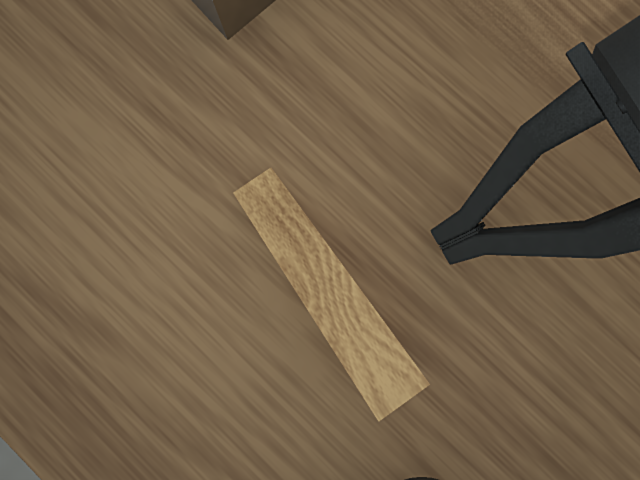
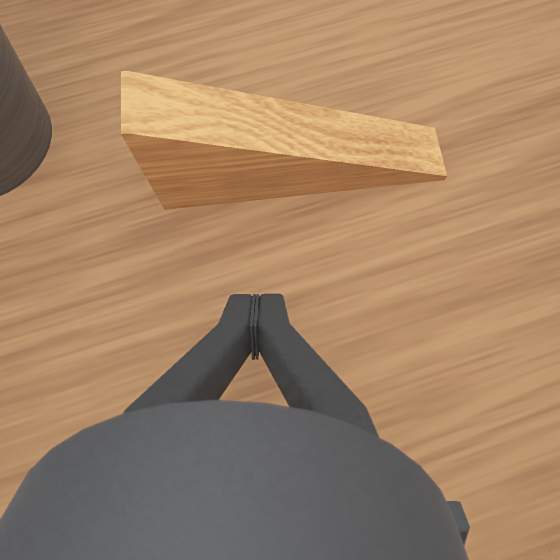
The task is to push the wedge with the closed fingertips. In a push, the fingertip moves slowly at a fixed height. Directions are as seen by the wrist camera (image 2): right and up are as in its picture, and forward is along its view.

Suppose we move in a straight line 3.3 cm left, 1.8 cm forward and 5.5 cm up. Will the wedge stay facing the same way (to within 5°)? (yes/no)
no
